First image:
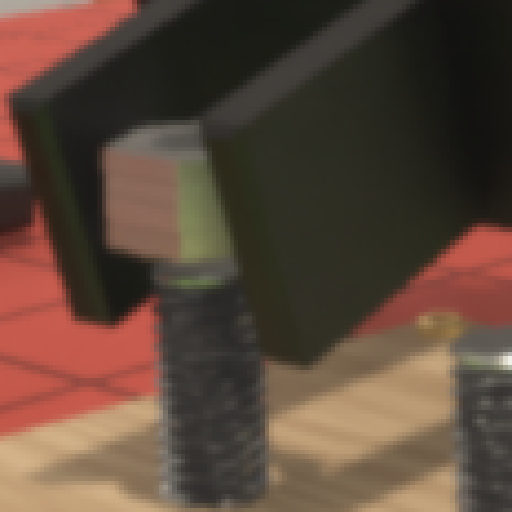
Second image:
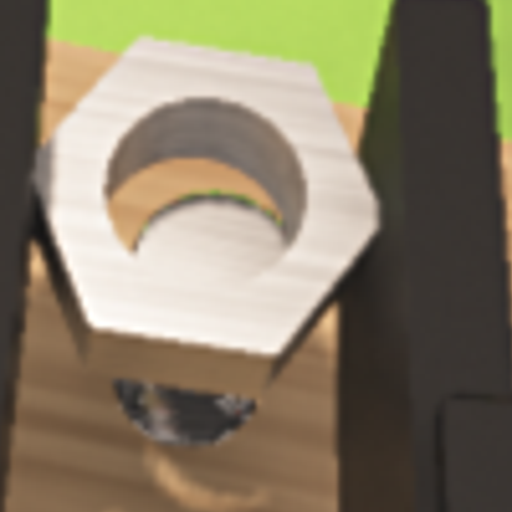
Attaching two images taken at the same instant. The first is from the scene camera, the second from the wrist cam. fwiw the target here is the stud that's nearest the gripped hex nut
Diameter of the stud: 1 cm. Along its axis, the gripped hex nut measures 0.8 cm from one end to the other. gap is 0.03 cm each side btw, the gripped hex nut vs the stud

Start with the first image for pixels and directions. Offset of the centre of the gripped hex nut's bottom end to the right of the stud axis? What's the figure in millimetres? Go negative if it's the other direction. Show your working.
Leading end at x=215, y=238, stud at x=206, y=263
Gap along the axis ≈ 2.5 mm
Pushed straight on, it lands at x=217, y=266
Its miss has a component of 10.8 px right
Scale that way ≈ 11.69 px/mm
Offset = 10.8 / 11.69 = 0.9 mm
Final answer: 0.9

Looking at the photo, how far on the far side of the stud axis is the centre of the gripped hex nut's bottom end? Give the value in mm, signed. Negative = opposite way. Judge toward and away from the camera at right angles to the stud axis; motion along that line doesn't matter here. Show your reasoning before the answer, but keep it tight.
The first image: leading end at x=215, y=238, stud at x=206, y=263
The second image: leading end at x=192, y=247, stud at x=215, y=269
Let g be the gap along the axis, d the offset away from the first image's camera, and s the offset to the right in the first image
s ≈ 0.9 mm
In the first image it looks 2.1 mm out along the axis: 0.97 g + 0.24 d = 2.1
In the second image it looks -1.5 mm across the axis (right is positive): 0.82 d - 0.58 s = -1.5
Solving: g = 2.5 mm, d = -1.2 mm
Final answer: -1.2

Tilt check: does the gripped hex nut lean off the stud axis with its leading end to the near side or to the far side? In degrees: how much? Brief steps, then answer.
Leading end at x=215, y=238
10 mm back along its center line: x=210, y=122
If it were straight, that would be at x=210, y=122
The difference has a component of 0.0 px to the far side
At about 2.19 px/mm, that's 0.0 / 2.19 = 0.0 mm
Its upper end leans asin(0.0 / 10) = 0° that way
Final answer: 0°
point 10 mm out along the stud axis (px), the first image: x=201, y=148
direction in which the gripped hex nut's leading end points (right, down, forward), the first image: [0.03, 0.99, 0.12]
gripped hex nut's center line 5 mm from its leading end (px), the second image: x=200, y=215
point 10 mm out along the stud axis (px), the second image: x=233, y=204
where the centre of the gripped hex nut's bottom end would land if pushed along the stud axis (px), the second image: x=189, y=262
